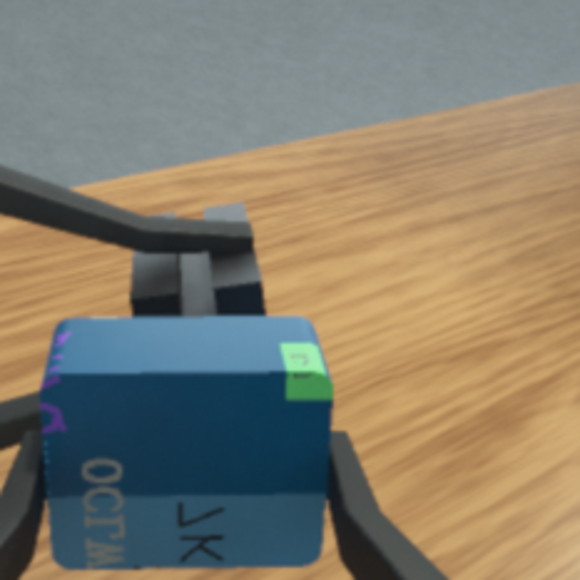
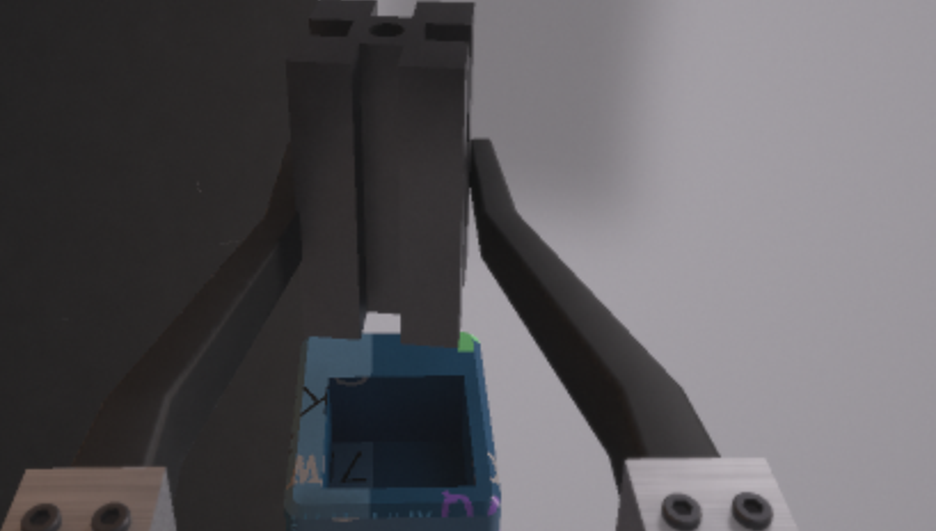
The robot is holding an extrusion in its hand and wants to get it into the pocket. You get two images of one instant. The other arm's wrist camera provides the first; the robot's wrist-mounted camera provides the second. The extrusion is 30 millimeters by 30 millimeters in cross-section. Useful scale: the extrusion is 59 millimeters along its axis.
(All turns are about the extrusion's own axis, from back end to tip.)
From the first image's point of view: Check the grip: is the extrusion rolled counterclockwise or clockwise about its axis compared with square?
Counterclockwise

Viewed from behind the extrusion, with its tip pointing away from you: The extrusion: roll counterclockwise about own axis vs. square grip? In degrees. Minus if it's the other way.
-8

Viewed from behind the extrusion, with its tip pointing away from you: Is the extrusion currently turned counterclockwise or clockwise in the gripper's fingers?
Clockwise

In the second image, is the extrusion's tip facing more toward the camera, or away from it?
Away

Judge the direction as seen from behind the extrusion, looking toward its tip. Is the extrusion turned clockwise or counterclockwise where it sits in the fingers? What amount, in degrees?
8° clockwise
